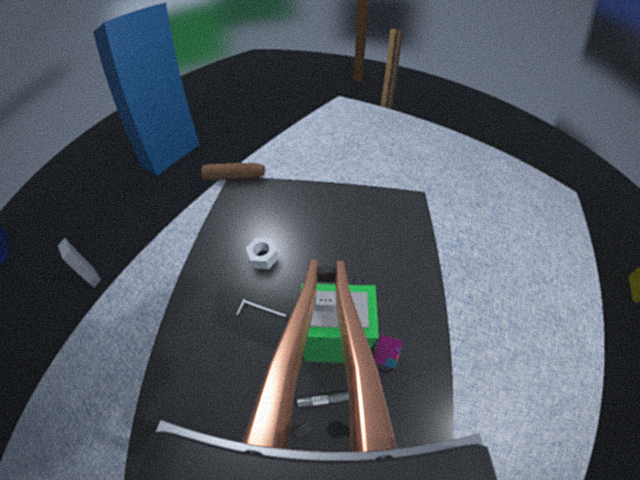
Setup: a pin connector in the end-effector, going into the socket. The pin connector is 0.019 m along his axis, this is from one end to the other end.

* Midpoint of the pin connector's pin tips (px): (326, 284)
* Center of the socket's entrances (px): (325, 300)
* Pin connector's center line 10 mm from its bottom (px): (326, 276)
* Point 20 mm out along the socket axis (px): (326, 288)
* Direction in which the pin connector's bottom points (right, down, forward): [-0.02, 0.64, 0.77]
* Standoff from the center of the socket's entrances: 26.3 mm
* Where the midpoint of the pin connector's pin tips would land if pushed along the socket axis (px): (325, 300)
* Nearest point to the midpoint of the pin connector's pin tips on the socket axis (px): (326, 284)
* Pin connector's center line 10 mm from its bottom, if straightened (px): (326, 276)
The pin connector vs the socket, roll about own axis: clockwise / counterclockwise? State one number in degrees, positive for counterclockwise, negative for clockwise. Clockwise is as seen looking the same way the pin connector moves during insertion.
0
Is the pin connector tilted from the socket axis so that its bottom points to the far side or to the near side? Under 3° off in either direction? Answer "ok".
ok
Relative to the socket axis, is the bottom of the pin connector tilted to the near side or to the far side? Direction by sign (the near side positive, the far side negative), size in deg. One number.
0
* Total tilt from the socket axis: 0°
